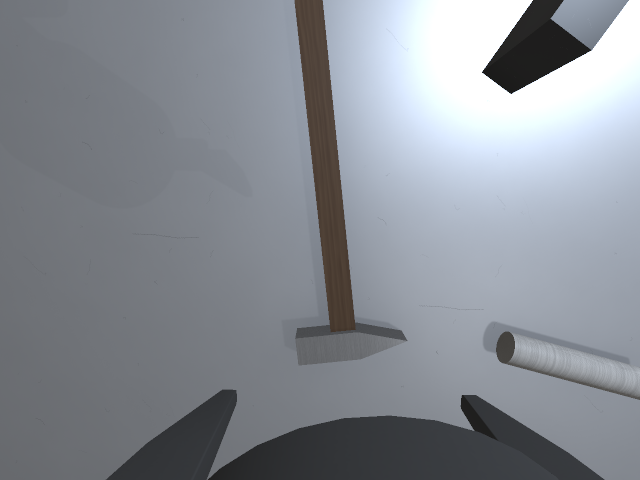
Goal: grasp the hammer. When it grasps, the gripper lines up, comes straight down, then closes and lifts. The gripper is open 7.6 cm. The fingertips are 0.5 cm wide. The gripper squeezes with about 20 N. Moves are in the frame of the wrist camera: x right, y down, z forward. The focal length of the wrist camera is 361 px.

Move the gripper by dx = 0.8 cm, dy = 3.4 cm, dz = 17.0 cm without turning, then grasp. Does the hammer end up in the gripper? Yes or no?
No
